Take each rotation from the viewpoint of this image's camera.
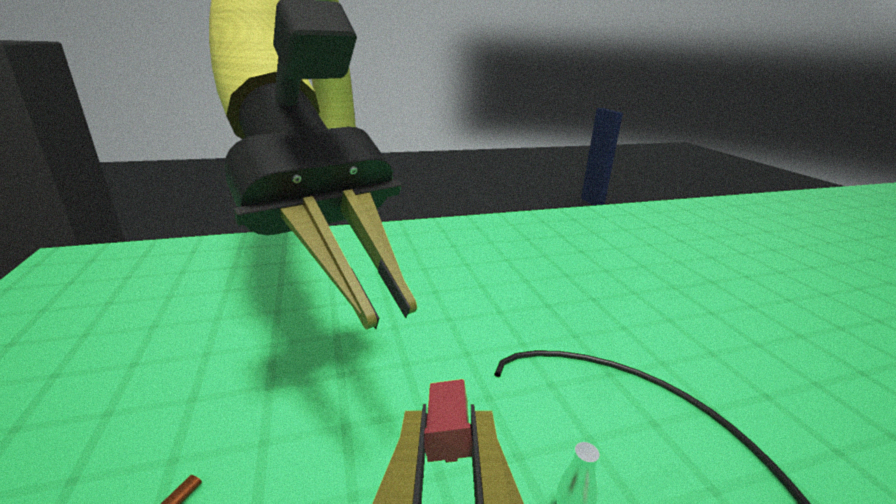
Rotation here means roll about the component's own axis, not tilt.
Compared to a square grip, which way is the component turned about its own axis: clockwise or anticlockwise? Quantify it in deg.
9 deg anticlockwise
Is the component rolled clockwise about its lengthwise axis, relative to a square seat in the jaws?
no
